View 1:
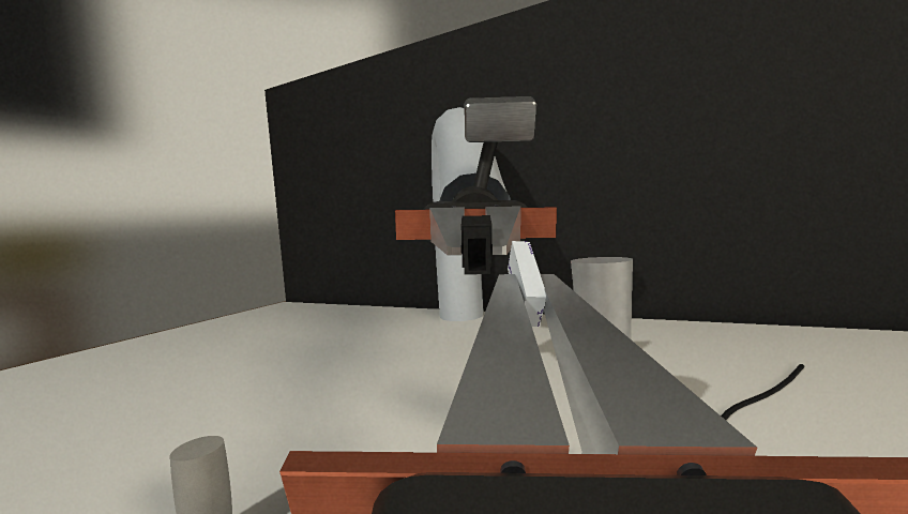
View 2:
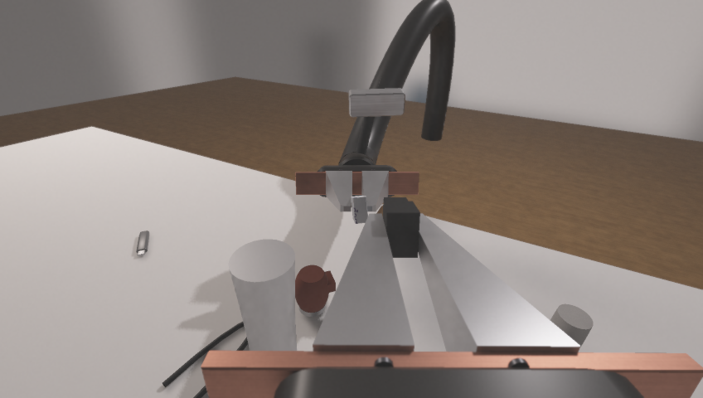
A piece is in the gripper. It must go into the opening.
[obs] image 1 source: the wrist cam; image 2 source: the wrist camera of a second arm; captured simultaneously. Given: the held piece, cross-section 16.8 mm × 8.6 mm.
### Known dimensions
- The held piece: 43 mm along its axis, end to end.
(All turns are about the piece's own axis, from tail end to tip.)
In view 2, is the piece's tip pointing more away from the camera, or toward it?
Toward
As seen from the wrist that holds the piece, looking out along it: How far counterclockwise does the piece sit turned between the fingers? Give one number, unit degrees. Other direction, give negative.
-5.6
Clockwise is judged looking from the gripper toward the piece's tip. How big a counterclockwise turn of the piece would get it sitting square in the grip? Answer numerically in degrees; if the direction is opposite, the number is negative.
5.6
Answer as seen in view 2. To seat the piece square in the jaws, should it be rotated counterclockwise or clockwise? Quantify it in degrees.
Clockwise, 5.6°
